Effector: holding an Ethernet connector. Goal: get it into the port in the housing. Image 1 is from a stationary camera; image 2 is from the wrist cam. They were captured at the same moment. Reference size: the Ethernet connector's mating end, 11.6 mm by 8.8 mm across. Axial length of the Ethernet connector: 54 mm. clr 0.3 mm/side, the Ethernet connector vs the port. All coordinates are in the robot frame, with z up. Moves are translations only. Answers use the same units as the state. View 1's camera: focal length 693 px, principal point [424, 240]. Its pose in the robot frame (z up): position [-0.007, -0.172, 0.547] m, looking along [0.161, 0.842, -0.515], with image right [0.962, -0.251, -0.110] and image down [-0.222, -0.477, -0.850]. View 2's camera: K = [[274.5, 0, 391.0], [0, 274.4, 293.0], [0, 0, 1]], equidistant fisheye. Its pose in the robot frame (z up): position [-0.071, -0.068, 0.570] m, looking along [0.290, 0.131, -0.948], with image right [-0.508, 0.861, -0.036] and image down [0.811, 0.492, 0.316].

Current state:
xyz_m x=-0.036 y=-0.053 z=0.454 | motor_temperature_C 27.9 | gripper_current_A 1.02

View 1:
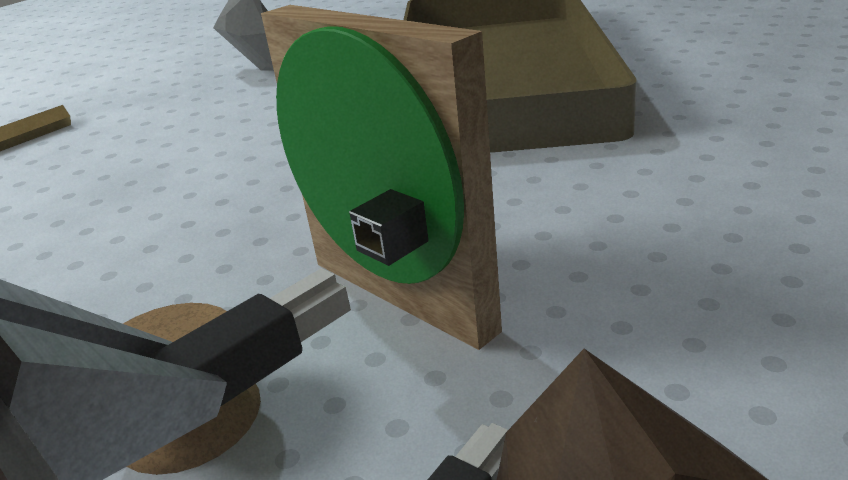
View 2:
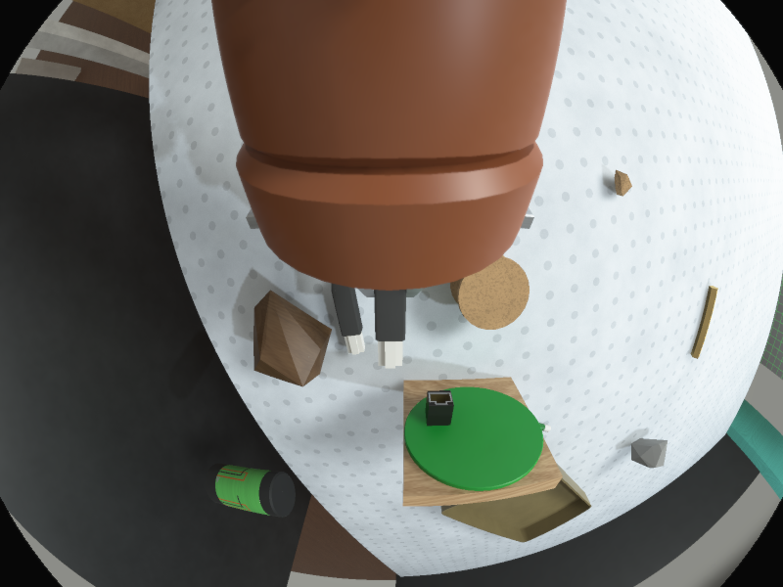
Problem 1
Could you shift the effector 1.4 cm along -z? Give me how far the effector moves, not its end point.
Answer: x=0.000 y=0.000 z=-0.014
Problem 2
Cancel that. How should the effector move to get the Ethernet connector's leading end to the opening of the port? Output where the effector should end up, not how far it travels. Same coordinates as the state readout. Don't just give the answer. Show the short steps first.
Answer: Now at x=-0.036 y=-0.053 z=0.454
Move by x=0.014 y=0.043 z=-0.013
x: -0.036 + 0.014 = -0.022
y: -0.053 + 0.043 = -0.010
z: 0.454 - 0.013 = 0.441
=> x=-0.022 y=-0.010 z=0.441
